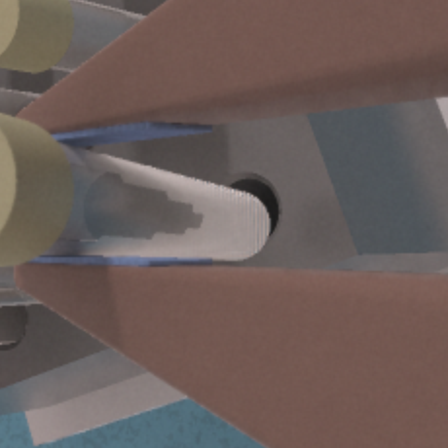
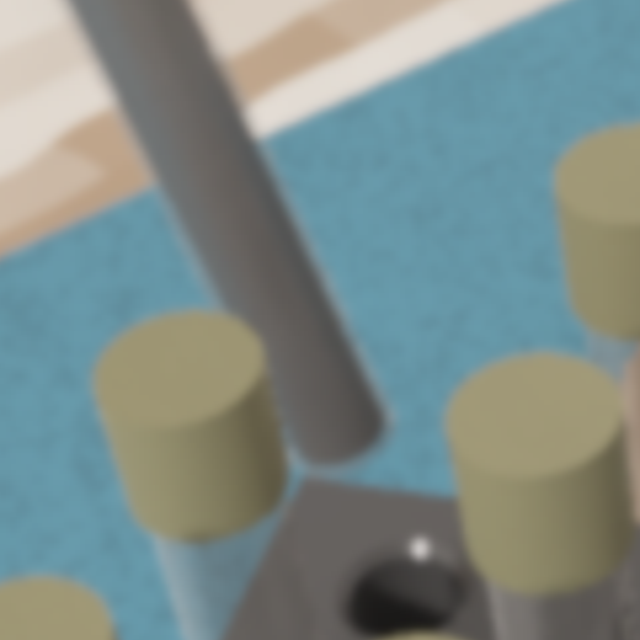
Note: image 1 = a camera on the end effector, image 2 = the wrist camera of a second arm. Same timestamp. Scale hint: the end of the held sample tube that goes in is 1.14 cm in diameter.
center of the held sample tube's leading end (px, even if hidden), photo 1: [235, 225]
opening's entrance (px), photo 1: [244, 212]
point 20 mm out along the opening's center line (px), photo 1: [185, 210]
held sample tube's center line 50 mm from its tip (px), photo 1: [143, 212]
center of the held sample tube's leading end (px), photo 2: [345, 445]
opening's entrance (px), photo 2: [403, 591]
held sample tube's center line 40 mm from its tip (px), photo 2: [184, 114]
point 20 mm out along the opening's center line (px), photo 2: [374, 454]
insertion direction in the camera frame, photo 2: [0.09, 0.73, 0.68]
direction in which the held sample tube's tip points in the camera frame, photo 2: [0.32, 0.78, 0.54]
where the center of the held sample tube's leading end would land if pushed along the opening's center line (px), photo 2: [369, 551]
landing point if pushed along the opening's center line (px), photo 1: [280, 226]
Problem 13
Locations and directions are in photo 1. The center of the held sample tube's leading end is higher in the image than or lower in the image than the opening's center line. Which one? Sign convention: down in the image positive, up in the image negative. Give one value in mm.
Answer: 2.3
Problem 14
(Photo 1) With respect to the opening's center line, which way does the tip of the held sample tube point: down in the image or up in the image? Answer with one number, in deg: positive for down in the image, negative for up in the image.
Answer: 2
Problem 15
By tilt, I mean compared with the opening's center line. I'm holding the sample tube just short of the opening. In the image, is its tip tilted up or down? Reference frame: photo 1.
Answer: Down
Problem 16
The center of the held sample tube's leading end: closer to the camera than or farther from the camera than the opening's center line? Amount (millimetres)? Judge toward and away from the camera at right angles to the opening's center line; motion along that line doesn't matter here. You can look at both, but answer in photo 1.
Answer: closer, 6.8 mm
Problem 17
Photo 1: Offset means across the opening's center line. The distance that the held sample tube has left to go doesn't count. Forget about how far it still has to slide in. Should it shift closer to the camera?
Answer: No
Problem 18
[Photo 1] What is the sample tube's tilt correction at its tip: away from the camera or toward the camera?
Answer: The tip needs 16° toward the camera.
